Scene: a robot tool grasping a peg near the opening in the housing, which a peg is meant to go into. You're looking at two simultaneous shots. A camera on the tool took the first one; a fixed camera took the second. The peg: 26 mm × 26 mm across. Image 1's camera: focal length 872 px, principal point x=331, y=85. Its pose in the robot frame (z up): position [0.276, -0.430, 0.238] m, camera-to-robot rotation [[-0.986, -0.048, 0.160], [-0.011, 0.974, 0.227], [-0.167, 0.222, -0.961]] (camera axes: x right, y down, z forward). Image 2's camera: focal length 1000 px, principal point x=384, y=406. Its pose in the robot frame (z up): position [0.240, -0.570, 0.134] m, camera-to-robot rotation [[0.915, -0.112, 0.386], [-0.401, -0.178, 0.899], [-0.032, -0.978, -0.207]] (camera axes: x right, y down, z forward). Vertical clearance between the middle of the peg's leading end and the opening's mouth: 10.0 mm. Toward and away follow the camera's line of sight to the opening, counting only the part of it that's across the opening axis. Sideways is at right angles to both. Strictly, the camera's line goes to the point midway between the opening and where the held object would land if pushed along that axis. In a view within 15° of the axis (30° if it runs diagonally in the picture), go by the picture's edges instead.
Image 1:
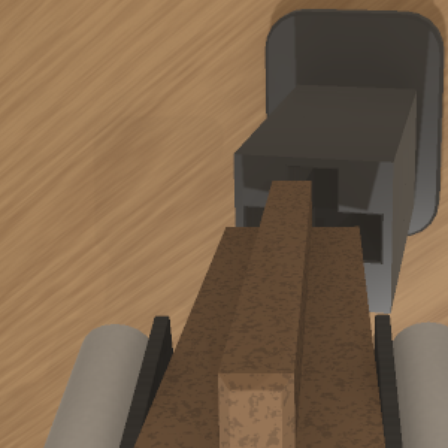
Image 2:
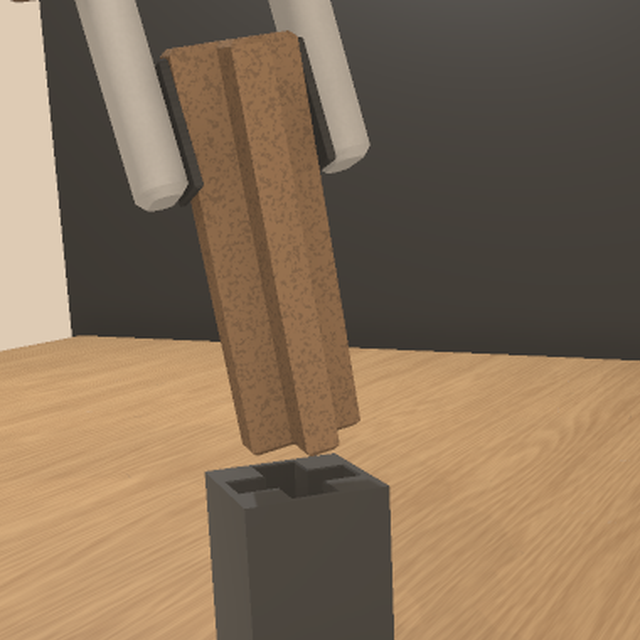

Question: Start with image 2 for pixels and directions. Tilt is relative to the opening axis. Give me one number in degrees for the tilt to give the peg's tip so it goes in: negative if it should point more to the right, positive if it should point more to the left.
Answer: +7°
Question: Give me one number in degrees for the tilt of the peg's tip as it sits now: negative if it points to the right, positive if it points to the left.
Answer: -7°
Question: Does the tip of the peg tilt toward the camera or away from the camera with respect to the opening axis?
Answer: away
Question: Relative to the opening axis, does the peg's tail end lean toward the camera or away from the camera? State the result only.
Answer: toward
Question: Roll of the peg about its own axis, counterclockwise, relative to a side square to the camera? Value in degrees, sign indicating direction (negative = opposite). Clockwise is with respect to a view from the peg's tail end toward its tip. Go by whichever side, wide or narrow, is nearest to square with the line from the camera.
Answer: 17
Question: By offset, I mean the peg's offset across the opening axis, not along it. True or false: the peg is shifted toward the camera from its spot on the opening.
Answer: True
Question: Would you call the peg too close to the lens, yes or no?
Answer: Yes
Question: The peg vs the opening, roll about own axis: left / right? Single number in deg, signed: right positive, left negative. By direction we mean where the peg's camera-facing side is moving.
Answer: 1
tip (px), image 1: x=292, y=243
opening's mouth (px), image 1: x=312, y=234
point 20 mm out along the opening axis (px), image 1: x=292, y=275
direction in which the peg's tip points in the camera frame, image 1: [0.00, -0.12, 0.99]
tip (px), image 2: x=302, y=436
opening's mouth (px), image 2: x=293, y=478
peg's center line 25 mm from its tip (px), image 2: x=283, y=332
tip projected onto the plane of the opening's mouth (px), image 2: x=304, y=479
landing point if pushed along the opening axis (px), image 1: x=303, y=224
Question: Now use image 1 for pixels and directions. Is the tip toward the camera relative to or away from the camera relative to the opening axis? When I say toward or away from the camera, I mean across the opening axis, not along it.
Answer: toward
